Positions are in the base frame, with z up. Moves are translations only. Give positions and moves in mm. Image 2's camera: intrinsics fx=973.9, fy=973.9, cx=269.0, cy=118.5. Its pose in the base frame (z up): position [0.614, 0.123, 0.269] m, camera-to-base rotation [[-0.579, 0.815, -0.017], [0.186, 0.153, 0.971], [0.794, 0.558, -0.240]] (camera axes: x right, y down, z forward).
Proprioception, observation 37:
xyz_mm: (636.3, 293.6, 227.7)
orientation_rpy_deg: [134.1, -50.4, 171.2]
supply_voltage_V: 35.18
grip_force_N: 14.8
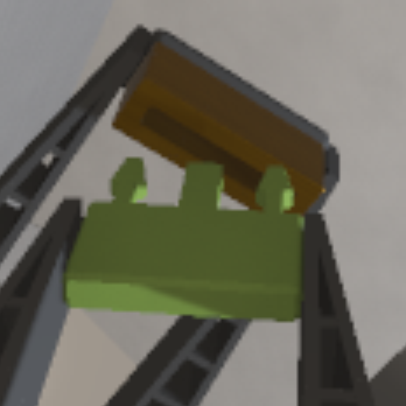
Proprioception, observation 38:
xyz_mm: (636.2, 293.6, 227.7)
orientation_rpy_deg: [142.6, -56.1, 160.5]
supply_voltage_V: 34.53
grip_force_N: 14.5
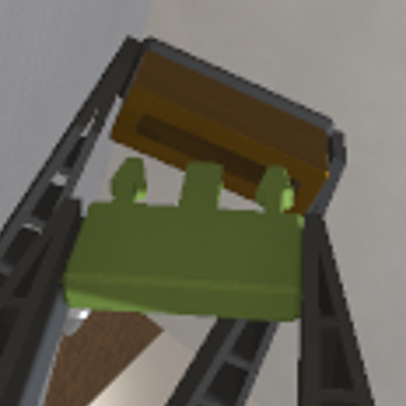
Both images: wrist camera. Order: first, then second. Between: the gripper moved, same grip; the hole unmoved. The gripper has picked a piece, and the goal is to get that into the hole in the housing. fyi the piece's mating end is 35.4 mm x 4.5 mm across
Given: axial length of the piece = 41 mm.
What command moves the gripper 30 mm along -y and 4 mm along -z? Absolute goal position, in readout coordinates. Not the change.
(636.2, 263.6, 223.7)
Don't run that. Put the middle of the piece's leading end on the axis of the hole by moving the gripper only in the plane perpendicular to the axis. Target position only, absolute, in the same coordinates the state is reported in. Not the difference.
(635.0, 294.0, 229.6)
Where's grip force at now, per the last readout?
14.5 N
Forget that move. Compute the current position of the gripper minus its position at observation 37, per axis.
(-0.1, 0.0, 0.0)
